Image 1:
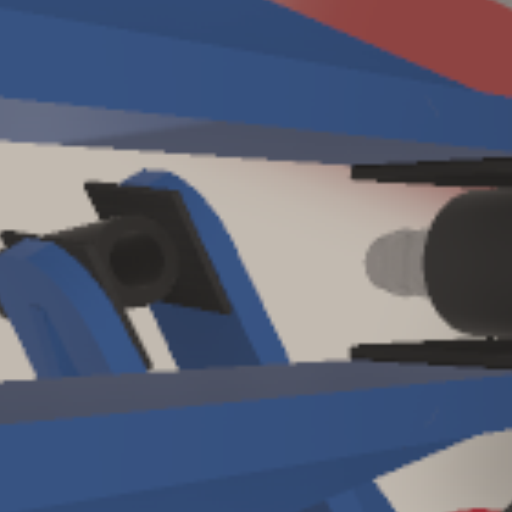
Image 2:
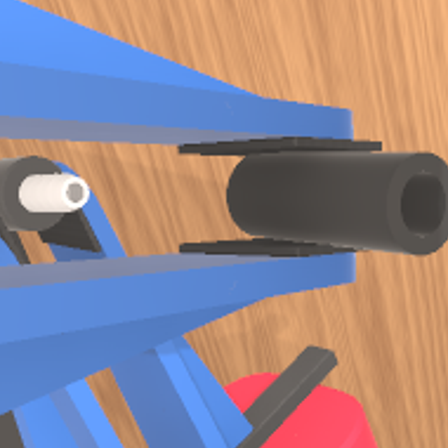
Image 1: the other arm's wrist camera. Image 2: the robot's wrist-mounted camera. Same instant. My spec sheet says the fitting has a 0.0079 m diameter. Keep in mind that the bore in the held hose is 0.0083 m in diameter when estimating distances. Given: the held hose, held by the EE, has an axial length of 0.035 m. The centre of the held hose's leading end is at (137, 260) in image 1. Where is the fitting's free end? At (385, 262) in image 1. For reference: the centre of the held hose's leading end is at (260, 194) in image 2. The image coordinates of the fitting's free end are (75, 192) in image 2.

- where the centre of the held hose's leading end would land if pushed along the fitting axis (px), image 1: (376, 260)
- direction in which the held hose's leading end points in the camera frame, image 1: [0.72, -0.10, -0.68]
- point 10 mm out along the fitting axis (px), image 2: (102, 191)
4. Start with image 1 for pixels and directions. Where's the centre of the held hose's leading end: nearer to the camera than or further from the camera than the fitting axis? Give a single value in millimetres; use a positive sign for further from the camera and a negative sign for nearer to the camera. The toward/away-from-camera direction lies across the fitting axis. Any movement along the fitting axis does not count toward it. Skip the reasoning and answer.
-1.4
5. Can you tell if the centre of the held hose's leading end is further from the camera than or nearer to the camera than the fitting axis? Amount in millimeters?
1.4 mm nearer
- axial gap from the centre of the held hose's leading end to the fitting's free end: 54.1 mm
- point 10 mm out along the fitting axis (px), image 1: (333, 262)
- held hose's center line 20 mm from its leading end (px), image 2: (344, 199)
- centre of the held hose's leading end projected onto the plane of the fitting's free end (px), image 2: (79, 197)
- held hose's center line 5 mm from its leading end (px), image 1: (120, 263)
